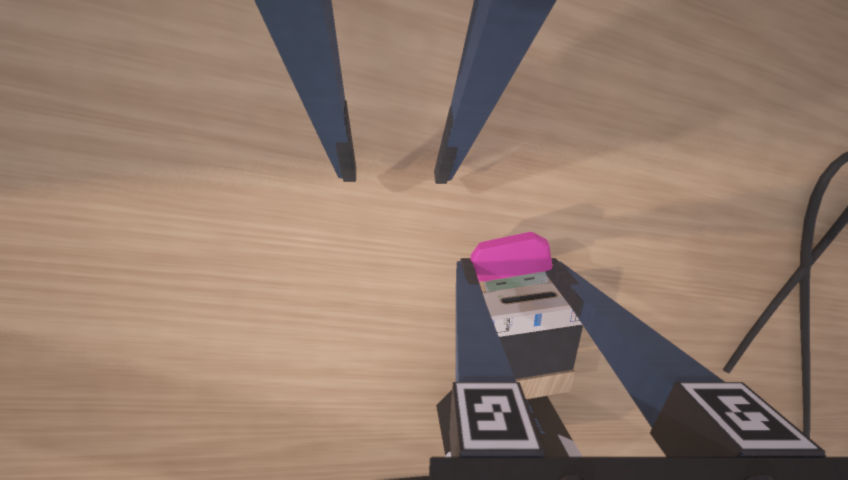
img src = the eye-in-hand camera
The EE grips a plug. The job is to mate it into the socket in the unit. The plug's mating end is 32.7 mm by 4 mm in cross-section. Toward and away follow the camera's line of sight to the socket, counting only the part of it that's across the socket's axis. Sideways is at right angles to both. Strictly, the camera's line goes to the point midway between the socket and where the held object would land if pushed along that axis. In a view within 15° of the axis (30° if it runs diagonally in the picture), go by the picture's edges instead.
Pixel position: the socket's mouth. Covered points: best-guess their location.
(529,297)
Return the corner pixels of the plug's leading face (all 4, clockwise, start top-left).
(486,287), (546,277), (548,282), (486,292)
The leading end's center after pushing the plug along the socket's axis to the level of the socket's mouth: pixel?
(514,307)
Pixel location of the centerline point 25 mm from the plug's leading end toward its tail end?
(507,248)
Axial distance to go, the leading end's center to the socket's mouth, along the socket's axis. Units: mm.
15.1 mm
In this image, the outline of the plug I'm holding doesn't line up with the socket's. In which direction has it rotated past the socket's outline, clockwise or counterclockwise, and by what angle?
Clockwise, 17°.
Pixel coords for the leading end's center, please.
(516,285)
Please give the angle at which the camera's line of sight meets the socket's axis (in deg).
55°
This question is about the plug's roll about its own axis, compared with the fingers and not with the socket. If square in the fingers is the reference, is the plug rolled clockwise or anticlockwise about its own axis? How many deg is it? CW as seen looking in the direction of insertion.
clockwise, 8°
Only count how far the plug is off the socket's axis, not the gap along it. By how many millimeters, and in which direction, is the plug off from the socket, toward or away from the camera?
11.7 mm toward the camera
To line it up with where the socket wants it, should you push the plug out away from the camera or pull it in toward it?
Push out
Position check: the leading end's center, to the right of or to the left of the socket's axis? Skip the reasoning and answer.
left
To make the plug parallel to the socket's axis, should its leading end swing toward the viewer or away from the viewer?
toward
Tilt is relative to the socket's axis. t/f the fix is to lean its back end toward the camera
false
